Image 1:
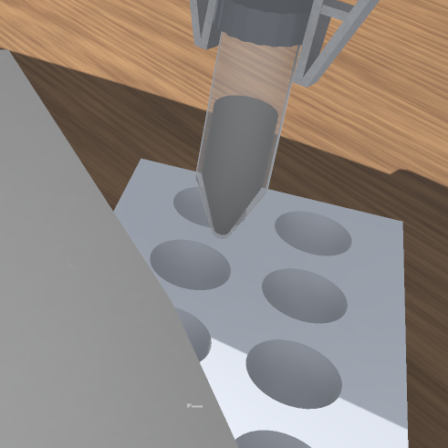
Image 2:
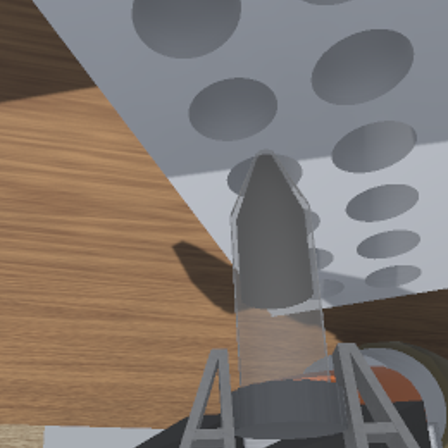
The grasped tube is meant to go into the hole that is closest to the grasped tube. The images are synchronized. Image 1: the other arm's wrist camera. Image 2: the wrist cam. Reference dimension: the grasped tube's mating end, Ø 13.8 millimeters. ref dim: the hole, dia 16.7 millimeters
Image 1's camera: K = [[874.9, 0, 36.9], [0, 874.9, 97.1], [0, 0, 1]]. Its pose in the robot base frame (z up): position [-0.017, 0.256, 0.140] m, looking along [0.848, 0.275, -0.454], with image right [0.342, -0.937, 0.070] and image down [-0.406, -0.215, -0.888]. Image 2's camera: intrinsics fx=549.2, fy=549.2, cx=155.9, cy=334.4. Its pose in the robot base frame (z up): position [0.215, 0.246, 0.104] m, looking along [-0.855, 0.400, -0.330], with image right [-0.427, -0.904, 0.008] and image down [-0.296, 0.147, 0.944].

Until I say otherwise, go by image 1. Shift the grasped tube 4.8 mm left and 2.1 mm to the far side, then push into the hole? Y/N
Yes. It's already straight, so go ahead.
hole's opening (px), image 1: (190, 263)
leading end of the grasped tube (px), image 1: (220, 233)
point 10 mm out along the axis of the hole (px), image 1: (197, 224)
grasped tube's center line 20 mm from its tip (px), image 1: (238, 146)
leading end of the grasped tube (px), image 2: (264, 155)
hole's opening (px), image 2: (232, 111)
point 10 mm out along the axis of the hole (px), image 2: (235, 156)
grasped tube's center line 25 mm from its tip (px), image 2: (275, 280)
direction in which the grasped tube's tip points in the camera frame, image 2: [-0.01, -0.94, 0.33]
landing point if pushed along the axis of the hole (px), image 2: (260, 109)
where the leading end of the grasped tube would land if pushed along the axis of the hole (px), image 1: (212, 275)

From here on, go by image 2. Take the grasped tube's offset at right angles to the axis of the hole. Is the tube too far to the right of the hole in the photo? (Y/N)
Y

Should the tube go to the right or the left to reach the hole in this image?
The left
